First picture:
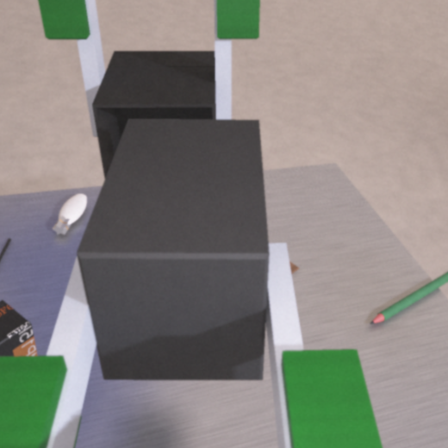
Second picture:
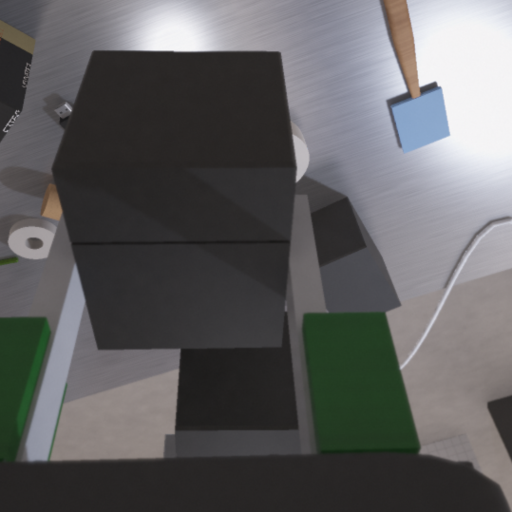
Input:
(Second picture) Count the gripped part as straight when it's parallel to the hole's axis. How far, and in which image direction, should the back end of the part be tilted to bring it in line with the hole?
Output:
2° to the right

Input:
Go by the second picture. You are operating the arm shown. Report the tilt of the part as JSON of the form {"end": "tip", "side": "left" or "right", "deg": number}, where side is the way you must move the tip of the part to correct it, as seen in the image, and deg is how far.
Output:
{"end": "tip", "side": "left", "deg": 2}

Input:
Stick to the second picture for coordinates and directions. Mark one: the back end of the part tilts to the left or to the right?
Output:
left

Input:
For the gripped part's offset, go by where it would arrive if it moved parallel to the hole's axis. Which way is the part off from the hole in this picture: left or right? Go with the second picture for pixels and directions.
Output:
right

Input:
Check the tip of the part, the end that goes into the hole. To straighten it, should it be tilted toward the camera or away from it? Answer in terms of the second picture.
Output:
Toward the camera

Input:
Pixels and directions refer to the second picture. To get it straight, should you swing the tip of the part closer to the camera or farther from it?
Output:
closer

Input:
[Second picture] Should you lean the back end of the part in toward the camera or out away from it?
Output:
away

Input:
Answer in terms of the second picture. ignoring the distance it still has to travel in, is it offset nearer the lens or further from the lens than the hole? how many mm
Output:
nearer the lens, 9.9 mm

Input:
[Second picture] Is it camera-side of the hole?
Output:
Yes.

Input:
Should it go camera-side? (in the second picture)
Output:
No.
